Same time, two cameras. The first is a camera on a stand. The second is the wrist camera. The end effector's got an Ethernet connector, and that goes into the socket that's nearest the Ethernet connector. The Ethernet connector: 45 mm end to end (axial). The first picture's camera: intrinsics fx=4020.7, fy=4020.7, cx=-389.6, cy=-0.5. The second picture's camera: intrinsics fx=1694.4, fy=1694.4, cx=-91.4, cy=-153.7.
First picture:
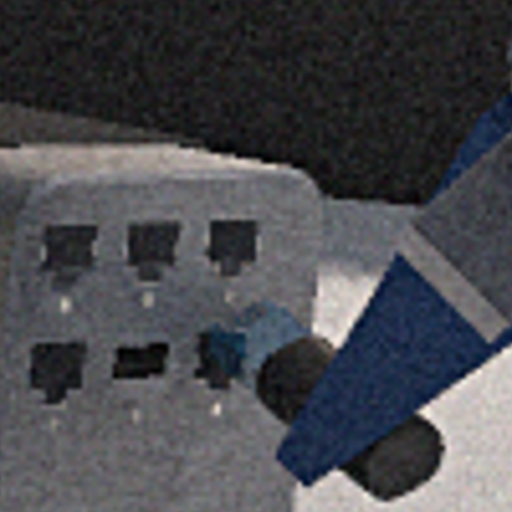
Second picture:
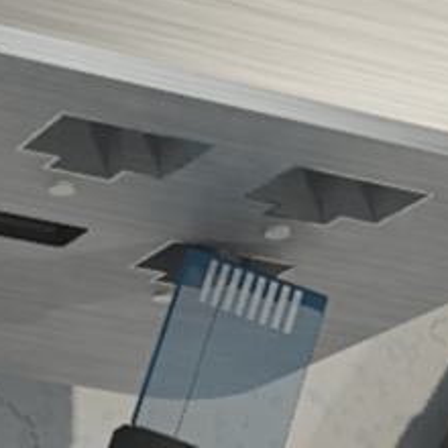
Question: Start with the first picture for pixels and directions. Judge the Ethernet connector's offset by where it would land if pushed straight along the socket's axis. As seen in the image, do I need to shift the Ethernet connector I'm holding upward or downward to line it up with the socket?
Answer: downward

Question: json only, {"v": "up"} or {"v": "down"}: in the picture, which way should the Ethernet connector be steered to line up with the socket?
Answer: {"v": "down"}

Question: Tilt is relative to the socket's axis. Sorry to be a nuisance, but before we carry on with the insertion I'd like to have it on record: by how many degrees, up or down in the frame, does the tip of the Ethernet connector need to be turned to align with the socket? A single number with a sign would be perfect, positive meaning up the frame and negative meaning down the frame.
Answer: -18°

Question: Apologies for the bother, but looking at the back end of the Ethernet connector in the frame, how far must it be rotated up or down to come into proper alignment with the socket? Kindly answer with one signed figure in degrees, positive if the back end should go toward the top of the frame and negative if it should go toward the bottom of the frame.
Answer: +18°

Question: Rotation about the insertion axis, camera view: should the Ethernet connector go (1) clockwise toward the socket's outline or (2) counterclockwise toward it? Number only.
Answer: 1

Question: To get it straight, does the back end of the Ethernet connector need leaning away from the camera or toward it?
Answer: Away from the camera
